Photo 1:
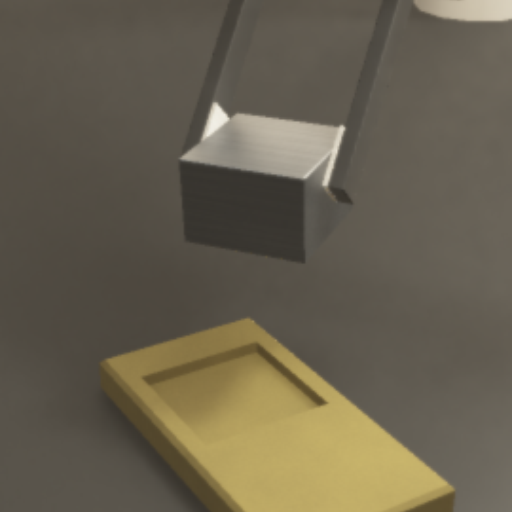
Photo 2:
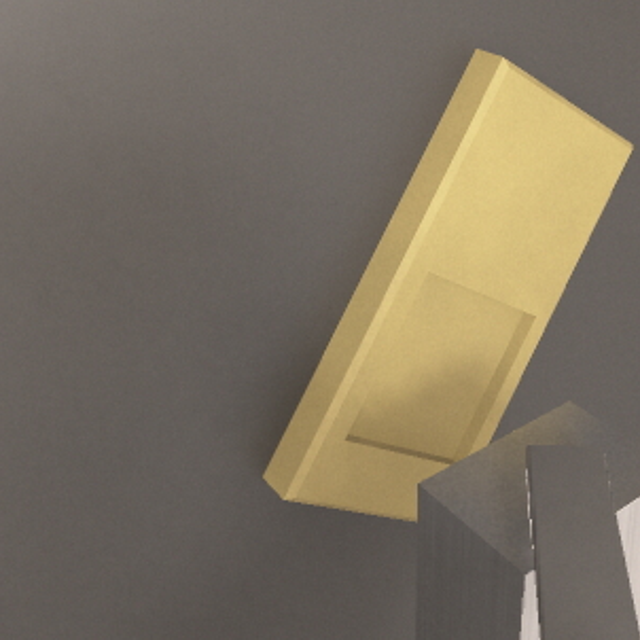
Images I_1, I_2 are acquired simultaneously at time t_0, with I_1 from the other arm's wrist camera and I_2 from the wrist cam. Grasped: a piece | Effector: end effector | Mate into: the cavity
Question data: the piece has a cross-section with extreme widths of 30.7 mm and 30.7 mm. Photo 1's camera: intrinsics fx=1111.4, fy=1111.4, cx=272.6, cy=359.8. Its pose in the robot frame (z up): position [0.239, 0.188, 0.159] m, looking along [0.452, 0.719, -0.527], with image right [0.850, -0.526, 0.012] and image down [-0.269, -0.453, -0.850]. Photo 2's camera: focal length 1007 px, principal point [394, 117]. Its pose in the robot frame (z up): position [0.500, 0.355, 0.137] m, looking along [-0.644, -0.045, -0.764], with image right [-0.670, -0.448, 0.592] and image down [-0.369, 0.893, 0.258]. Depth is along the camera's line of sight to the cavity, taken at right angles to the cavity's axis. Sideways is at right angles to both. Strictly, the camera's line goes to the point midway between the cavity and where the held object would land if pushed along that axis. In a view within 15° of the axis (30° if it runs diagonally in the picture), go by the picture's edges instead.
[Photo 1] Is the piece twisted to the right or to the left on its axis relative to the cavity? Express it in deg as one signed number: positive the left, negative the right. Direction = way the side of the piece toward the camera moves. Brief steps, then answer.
Across its leading end, its midline runs from [213, 215] to [329, 235]
Matched to the cavity, that would run from [238, 202] to [305, 249]
So it's rolled about 34° to the right
Answer: -34

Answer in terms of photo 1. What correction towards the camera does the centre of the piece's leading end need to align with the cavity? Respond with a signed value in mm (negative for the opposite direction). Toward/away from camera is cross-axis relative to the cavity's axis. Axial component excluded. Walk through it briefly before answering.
Photo 1: leading end at [270, 225], cavity at [233, 390]
Photo 2: leading end at [493, 522], cavity at [446, 374]
Let g be the gap along the axis, d the offset away from photo 1's camera, and s the offset to the right in photo 1
s ≈ 9.0 mm
In photo 1 it looks 39.8 mm out along the axis: 0.84 g + 0.55 d - 0.01 s = 39.8
In photo 2 it looks 13.9 mm across the axis (down is positive): 0.94 d - 0.33 s = 13.9
Solving: g = 35.7 mm, d = 17.9 mm
Answer: 17.9
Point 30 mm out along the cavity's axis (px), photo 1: [232, 281]
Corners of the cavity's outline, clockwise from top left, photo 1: [140, 377], [256, 341], [328, 403], [206, 445]
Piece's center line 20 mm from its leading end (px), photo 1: [268, 147]
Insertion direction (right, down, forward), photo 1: [-0.01, 0.85, 0.53]
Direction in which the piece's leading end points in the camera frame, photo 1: [0.02, 0.84, 0.55]
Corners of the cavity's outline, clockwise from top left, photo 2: [428, 271], [536, 316], [462, 467], [344, 440]
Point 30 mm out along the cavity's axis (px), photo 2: [558, 455]
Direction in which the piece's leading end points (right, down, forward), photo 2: [-0.62, -0.27, 0.74]
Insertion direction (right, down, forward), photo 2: [-0.59, -0.26, 0.76]
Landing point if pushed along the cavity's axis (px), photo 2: [359, 409]
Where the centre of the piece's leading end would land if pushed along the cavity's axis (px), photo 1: [269, 352]

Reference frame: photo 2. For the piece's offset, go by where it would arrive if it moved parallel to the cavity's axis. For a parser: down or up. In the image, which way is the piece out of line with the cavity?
down

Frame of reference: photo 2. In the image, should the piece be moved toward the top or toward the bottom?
Top
